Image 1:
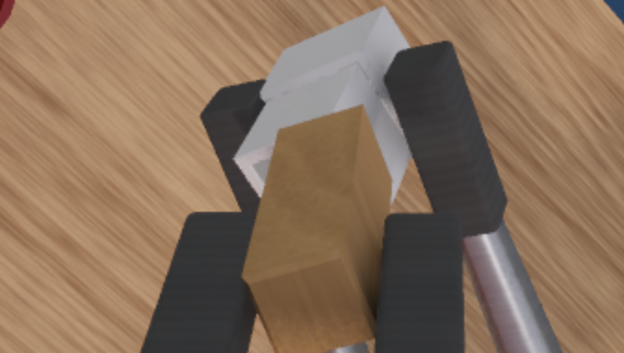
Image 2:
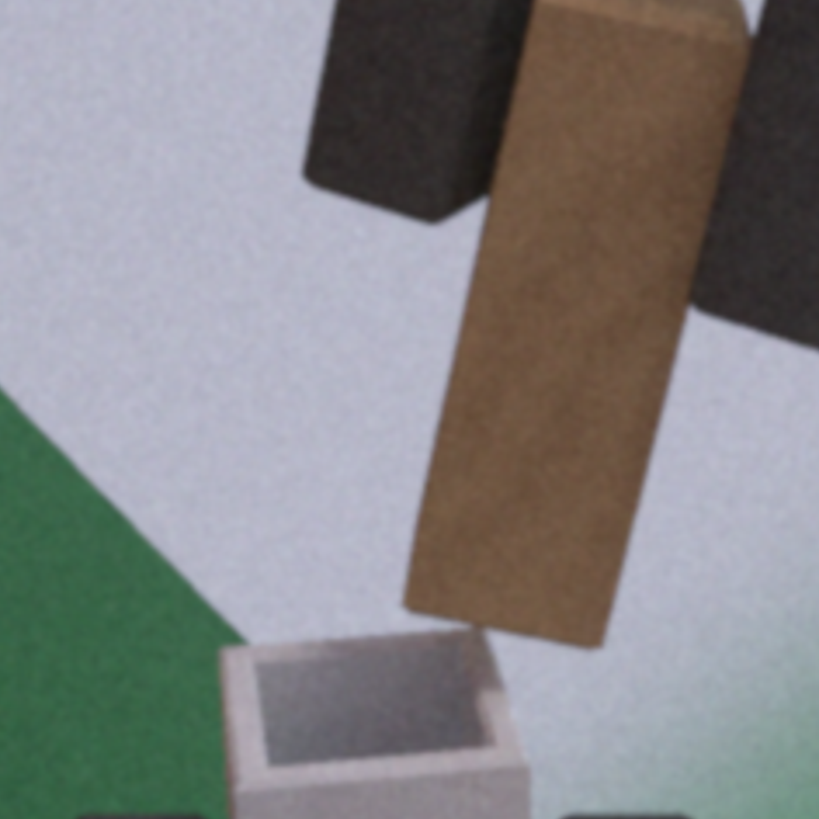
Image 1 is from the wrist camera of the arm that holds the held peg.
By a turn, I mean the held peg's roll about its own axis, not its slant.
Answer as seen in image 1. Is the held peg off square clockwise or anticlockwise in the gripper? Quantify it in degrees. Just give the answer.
anticlockwise, 18°
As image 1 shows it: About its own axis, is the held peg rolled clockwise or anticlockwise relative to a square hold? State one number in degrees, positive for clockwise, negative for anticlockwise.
-18
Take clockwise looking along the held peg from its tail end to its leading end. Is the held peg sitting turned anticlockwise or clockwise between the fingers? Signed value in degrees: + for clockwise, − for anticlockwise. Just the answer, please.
-18
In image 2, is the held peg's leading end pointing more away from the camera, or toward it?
away
